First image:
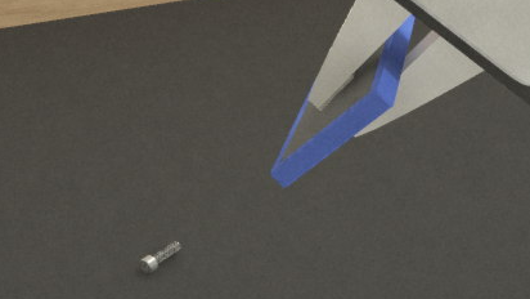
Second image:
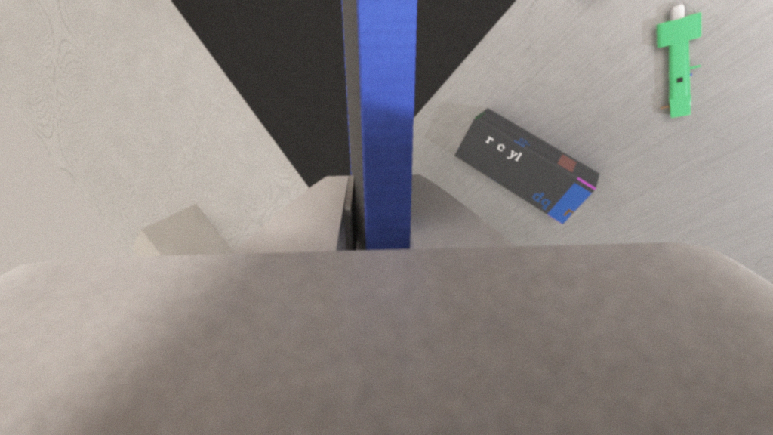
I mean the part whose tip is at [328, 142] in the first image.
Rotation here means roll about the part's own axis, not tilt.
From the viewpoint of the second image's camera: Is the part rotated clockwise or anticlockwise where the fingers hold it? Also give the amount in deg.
Anticlockwise, 6°

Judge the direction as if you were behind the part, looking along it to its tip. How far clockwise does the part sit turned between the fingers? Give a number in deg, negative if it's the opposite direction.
-6

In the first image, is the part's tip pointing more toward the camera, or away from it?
Toward

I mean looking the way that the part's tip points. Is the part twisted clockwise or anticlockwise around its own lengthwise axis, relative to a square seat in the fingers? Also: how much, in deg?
Anticlockwise, 6°
